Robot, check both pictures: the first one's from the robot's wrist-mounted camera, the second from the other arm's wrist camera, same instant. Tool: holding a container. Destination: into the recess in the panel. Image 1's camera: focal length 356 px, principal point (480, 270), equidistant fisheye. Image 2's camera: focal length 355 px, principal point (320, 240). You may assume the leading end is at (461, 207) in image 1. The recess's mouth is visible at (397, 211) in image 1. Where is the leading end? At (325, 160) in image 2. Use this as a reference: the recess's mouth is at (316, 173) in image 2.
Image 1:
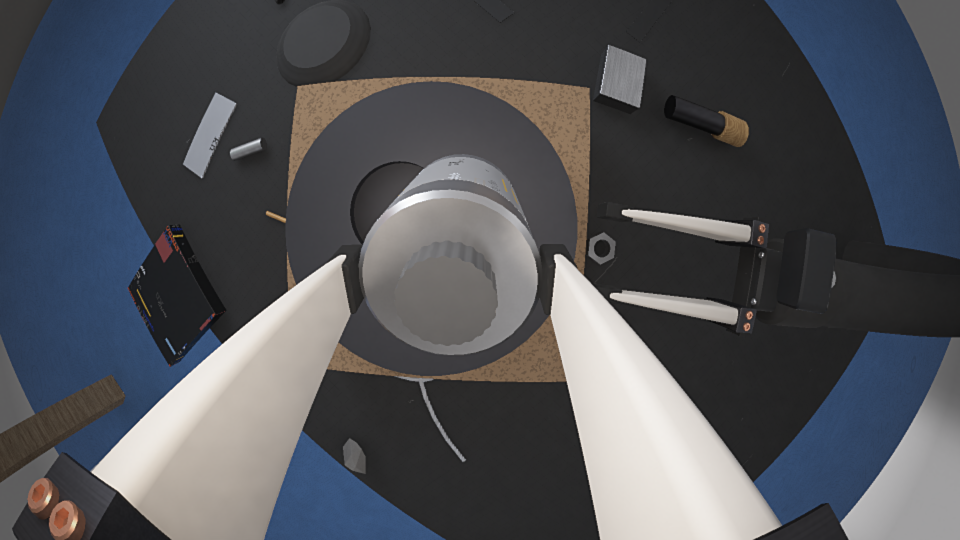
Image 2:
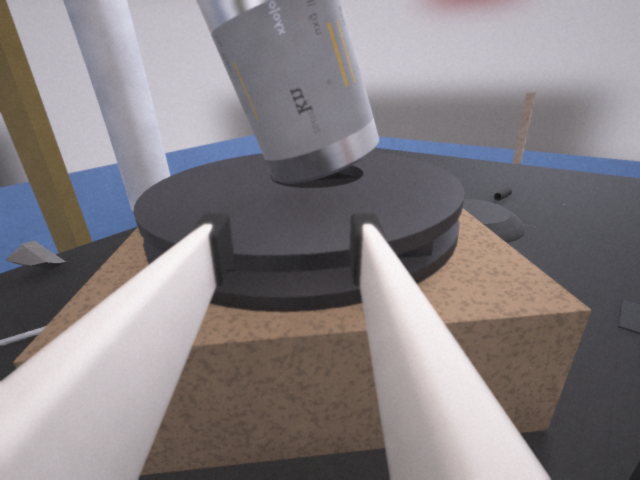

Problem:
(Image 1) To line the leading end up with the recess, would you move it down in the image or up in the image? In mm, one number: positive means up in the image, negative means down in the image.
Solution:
-0.7
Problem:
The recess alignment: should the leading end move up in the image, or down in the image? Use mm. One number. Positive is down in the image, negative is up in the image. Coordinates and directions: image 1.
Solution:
+0.7
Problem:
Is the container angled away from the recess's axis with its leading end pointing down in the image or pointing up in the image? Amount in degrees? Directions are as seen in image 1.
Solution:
up, 18 deg
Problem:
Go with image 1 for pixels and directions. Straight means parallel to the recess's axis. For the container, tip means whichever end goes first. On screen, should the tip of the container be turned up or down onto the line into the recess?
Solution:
down
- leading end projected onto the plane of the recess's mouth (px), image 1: (463, 209)
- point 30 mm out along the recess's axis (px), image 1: (385, 209)
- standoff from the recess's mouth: 18.9 mm
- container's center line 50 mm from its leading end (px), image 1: (456, 238)
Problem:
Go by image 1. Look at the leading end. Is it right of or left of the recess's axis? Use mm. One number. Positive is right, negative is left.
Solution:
+41.5
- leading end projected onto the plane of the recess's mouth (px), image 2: (326, 192)
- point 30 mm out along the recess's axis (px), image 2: (314, 128)
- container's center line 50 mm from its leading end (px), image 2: (292, 66)
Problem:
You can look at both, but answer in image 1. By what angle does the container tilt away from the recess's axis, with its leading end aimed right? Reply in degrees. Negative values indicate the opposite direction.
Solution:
+1
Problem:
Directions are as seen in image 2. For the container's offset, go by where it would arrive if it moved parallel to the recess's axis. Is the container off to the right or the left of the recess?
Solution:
It's off to the right.
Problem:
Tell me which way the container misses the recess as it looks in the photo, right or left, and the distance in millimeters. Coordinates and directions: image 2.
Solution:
Right, 5.8 millimeters
